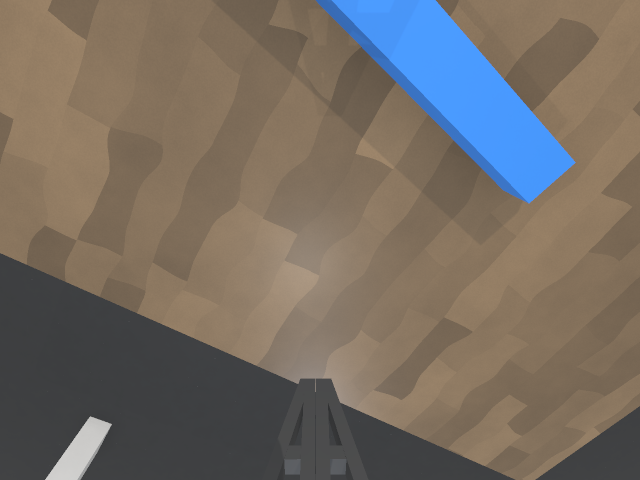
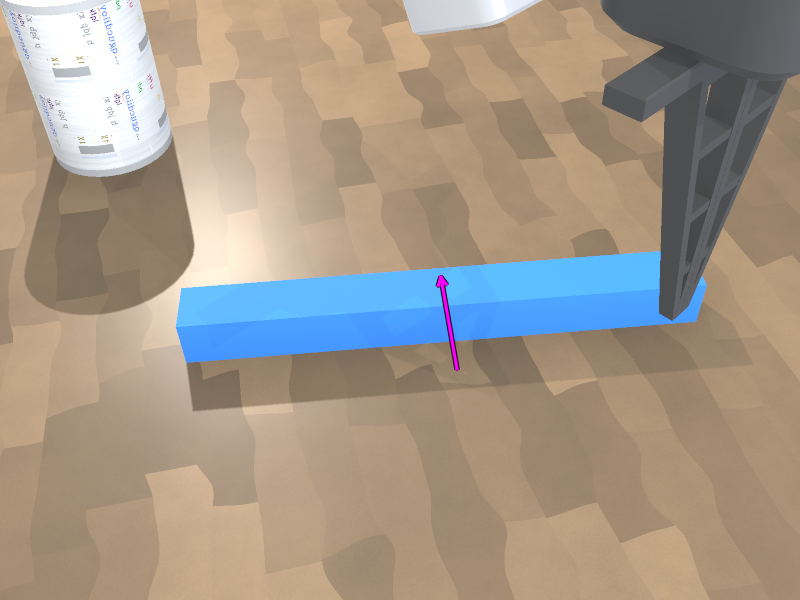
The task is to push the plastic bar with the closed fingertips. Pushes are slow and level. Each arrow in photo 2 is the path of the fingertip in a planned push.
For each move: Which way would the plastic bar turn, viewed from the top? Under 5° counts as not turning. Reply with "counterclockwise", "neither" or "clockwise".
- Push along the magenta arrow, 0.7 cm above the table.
counterclockwise
